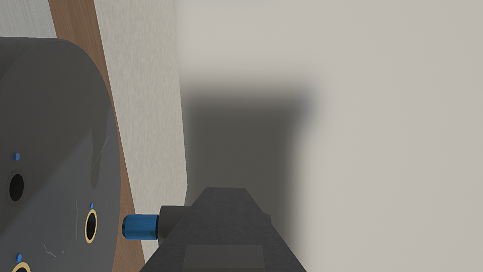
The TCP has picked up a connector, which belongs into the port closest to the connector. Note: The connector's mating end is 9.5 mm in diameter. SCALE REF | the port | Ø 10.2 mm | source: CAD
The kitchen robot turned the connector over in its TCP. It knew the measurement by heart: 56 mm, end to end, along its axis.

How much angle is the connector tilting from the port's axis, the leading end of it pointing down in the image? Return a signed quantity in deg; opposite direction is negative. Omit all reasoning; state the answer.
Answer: 1.0
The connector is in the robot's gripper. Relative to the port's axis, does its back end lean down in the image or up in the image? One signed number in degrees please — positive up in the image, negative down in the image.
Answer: 1.0
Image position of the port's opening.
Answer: (91, 226)
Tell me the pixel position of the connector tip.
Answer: (124, 226)
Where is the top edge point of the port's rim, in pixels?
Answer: (92, 212)
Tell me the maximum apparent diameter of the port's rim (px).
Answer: 27 px
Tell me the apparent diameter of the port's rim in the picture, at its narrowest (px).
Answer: 9 px
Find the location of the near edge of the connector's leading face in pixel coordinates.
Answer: (122, 226)
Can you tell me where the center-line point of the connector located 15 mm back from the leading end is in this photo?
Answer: (163, 227)
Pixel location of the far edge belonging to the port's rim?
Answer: (95, 226)
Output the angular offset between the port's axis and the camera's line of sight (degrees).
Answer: 71.2 degrees
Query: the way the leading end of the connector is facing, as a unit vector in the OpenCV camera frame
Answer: [-1.00, -0.02, -0.04]
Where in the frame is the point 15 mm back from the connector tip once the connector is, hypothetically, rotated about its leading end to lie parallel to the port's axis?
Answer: (163, 227)
